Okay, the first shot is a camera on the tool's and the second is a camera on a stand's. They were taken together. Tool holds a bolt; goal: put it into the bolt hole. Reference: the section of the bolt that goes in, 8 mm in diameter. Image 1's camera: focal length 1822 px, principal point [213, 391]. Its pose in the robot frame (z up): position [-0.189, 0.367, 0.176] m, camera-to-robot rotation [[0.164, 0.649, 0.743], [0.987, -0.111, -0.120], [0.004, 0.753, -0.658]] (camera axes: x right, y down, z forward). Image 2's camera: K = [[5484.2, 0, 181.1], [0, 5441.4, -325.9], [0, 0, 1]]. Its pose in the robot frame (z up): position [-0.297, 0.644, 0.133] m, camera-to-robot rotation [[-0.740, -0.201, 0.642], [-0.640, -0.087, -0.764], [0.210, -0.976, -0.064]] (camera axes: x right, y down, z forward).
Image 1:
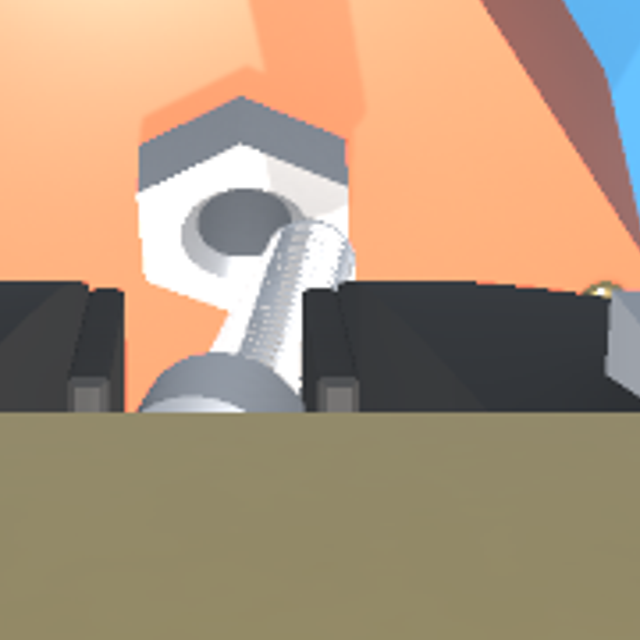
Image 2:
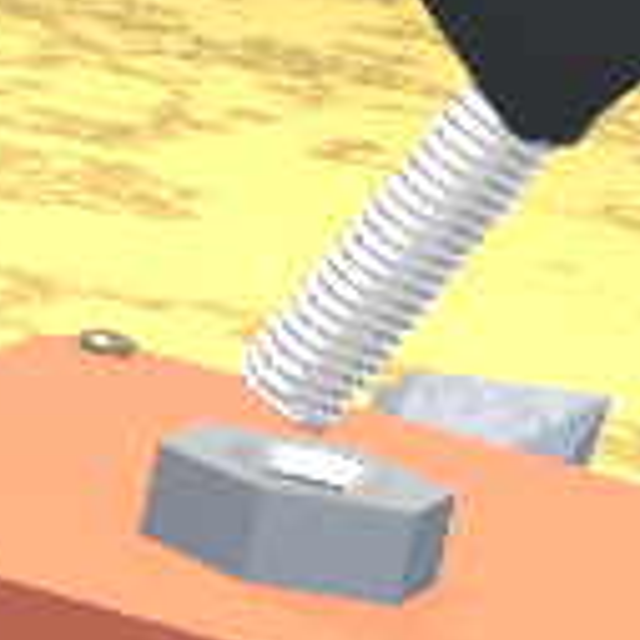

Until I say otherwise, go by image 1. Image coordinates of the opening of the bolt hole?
[244, 235]

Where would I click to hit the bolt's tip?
[312, 260]

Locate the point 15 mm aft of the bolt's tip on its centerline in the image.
[277, 329]

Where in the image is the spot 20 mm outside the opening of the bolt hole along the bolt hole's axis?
[248, 405]

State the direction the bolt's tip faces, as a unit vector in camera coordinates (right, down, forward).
[0.23, -0.43, 0.87]

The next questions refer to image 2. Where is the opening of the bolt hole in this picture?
[308, 466]

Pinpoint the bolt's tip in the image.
[281, 397]

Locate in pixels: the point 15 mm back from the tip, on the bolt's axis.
[418, 227]

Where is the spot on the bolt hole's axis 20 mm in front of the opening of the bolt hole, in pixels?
[371, 181]

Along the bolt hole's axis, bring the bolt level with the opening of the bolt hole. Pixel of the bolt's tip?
[264, 473]

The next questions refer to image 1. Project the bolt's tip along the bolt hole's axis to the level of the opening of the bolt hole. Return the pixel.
[310, 218]

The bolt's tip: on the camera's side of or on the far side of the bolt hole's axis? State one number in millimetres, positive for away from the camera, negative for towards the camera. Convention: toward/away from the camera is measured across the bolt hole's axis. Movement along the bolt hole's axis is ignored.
-1.8

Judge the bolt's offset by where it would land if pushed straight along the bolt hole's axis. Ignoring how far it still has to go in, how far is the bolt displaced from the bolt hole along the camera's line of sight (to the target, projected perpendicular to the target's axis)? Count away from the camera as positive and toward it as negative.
-1.8 mm

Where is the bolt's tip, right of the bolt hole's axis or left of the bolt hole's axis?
Right

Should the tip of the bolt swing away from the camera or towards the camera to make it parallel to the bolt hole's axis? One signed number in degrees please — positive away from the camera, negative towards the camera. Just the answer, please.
-23

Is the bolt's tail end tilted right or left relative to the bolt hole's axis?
Left
